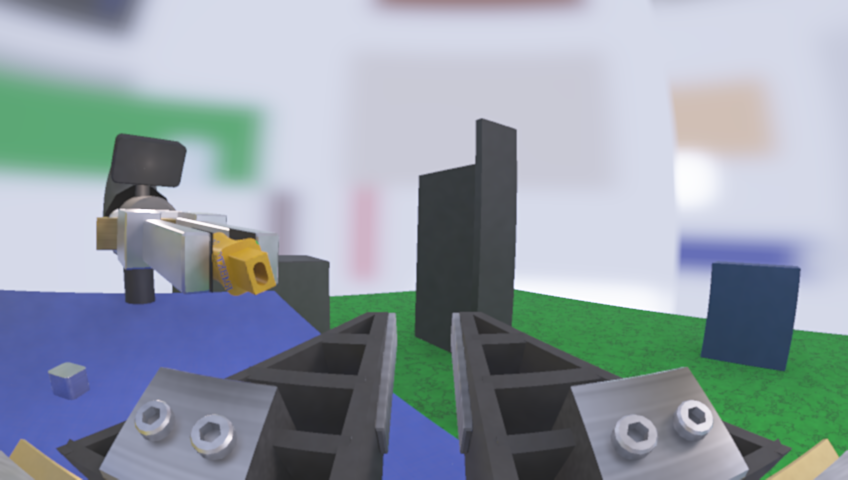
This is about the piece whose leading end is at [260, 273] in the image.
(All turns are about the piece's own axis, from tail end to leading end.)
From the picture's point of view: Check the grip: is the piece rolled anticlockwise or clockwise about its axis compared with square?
Anticlockwise
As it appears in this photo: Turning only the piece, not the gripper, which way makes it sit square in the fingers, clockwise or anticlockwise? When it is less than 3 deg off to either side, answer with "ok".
Clockwise
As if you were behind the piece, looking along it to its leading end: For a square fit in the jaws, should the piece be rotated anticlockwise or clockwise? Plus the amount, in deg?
Anticlockwise, 19 deg
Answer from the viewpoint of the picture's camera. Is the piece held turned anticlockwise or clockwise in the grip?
Anticlockwise
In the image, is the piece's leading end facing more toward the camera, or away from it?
Toward
